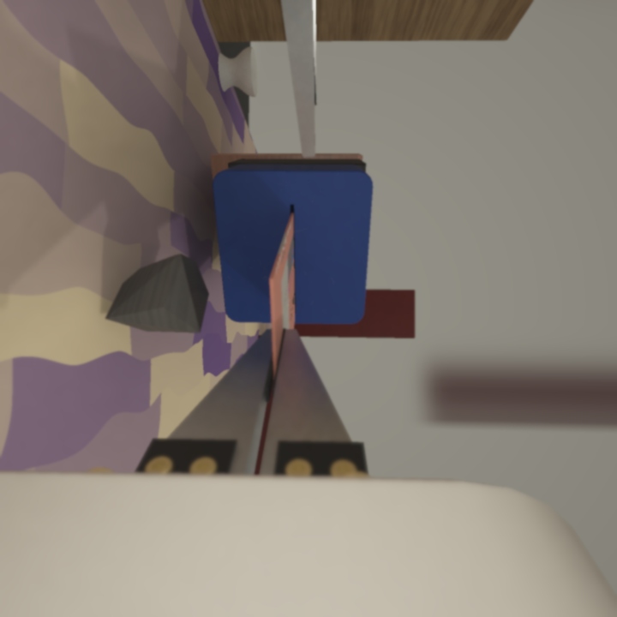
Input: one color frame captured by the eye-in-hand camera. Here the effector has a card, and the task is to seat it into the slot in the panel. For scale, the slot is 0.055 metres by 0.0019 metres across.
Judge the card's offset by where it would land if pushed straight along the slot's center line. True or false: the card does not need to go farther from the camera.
True

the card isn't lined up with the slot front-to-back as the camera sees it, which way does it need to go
forward, toward the camera

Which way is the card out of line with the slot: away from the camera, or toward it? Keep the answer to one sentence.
It is out of line away from the camera.

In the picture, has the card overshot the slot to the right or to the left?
It has overshot to the right.
